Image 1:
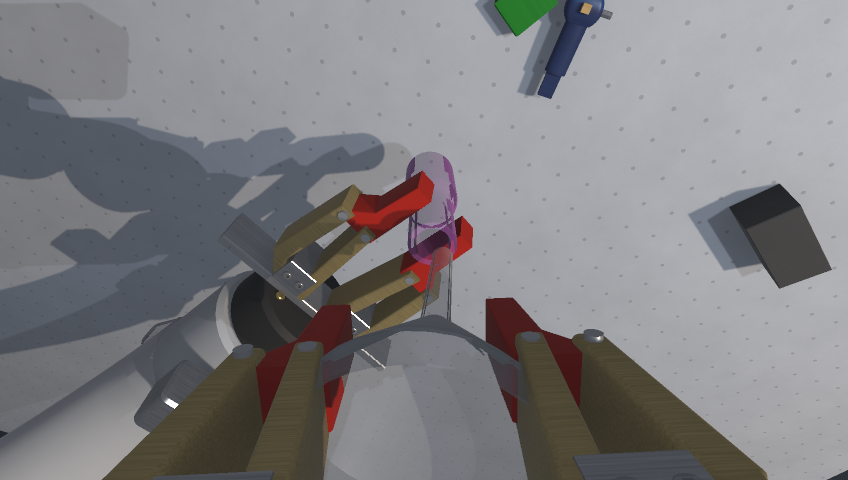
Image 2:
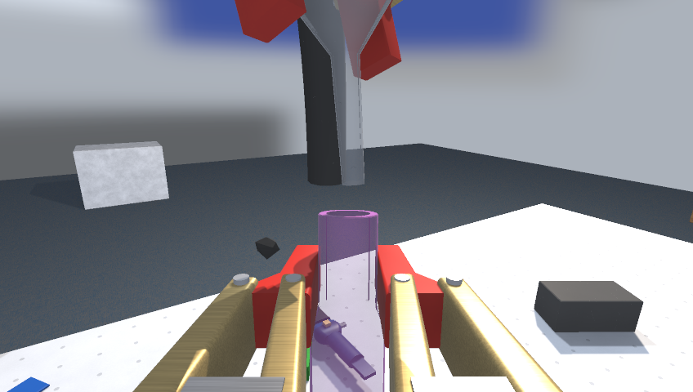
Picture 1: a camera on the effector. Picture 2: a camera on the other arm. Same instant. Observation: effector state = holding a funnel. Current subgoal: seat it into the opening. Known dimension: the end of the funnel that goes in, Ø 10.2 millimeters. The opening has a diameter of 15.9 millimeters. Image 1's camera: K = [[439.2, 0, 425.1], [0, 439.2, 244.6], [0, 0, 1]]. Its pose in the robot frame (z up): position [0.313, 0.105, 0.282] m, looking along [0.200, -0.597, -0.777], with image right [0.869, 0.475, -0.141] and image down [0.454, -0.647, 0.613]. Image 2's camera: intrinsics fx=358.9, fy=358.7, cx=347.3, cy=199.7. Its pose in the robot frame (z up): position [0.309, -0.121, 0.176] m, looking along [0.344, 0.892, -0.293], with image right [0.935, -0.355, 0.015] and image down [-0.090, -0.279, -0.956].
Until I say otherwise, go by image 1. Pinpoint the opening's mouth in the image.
(432, 244)
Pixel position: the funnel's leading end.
(442, 255)
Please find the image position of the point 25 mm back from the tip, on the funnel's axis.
(438, 290)
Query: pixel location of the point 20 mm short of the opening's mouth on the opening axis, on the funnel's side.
(433, 270)
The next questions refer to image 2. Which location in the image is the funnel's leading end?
(353, 184)
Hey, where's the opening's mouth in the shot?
(348, 213)
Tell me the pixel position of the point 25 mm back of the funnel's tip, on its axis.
(349, 114)
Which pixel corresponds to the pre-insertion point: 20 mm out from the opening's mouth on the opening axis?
(348, 157)
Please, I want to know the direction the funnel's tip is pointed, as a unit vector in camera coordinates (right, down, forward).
[0.07, 0.98, 0.16]
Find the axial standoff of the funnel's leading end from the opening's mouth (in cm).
1.0
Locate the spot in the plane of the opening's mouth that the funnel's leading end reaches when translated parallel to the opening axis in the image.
(353, 211)
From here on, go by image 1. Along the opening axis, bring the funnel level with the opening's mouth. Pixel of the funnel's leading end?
(441, 242)
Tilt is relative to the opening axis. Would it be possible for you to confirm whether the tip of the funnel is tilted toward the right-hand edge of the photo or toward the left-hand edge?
It is tilted toward the right-hand edge.
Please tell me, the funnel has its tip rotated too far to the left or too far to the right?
Too far to the right.
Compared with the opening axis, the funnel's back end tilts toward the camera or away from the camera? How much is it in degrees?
1 degree toward
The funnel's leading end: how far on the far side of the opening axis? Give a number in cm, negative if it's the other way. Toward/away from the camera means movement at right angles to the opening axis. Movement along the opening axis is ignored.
-0.1
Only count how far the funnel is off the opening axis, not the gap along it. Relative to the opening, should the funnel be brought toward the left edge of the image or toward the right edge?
It should be brought toward the left edge.
